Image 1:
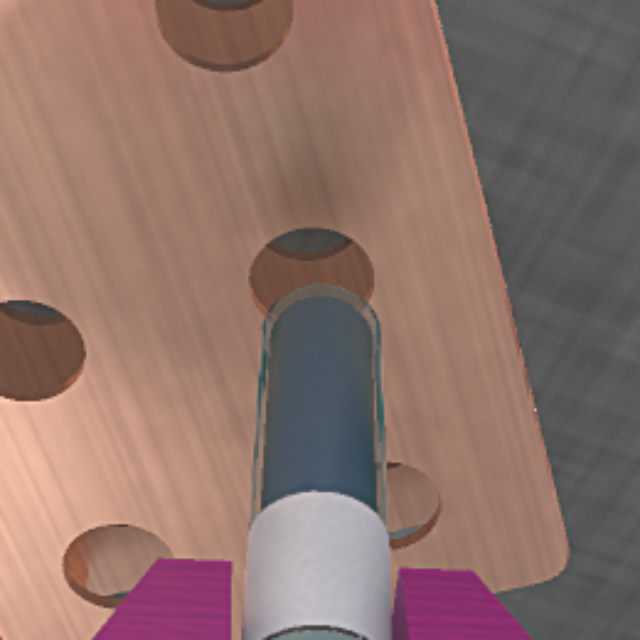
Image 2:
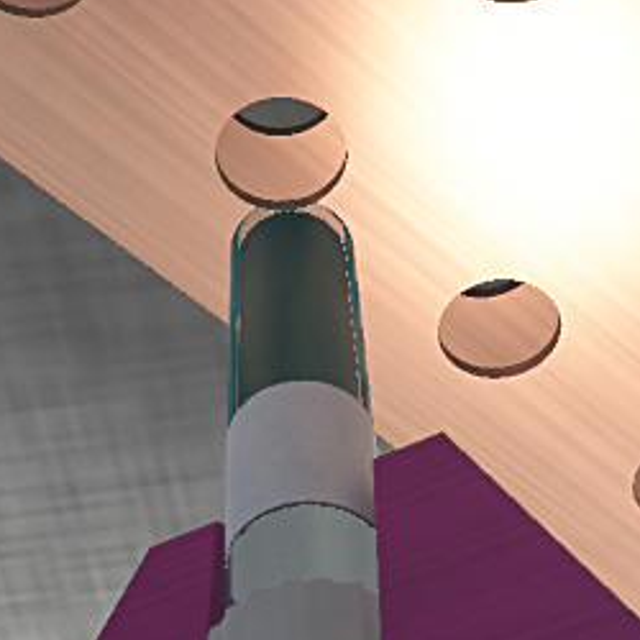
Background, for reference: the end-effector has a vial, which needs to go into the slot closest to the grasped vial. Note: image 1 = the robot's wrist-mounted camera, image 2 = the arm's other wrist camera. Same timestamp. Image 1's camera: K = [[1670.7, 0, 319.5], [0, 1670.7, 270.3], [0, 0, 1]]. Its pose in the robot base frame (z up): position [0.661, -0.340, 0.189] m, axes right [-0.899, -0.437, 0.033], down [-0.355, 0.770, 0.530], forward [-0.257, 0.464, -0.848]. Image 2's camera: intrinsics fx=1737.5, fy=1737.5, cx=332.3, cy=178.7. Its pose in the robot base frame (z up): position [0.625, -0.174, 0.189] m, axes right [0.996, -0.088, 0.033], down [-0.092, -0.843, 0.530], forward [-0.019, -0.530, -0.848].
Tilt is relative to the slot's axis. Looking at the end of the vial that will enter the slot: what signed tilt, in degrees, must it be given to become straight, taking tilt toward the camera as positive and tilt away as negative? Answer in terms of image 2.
3°
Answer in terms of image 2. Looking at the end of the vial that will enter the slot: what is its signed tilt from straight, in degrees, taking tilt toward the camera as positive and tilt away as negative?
-3°
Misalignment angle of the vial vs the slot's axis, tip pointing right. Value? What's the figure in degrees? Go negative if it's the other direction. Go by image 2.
-1
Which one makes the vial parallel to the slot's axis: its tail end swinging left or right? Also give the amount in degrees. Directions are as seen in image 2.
left, 1°
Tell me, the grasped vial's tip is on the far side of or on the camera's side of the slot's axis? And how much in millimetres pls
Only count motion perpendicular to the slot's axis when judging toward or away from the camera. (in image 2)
far side, 2.4 mm
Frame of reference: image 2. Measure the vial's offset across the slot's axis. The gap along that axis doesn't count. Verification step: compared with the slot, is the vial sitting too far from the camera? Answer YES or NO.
YES
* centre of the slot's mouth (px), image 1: (311, 281)
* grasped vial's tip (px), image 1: (321, 328)
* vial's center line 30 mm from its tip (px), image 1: (318, 552)
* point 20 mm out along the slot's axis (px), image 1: (318, 398)
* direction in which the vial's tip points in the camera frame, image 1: [0.01, -0.57, 0.82]
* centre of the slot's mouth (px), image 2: (281, 155)
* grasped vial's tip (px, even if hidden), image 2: (291, 247)
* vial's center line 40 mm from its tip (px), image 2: (305, 535)
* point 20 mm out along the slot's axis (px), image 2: (283, 274)
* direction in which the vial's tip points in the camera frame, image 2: [-0.05, -0.48, 0.88]
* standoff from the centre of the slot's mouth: 12.2 mm
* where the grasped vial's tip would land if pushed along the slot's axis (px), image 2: (290, 176)
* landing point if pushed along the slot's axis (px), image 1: (317, 260)
